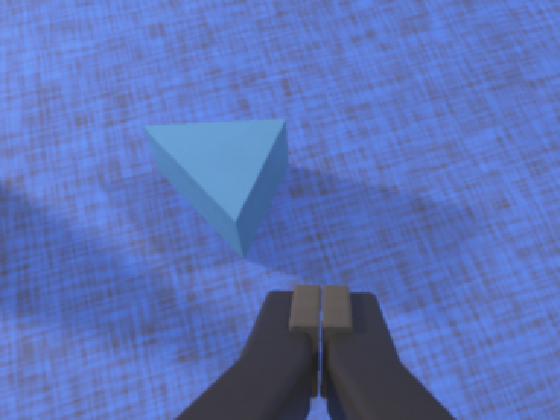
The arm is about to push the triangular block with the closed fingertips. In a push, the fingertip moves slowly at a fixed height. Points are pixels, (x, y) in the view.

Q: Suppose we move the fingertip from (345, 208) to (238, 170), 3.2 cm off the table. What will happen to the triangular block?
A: It slides along with almost no turn.
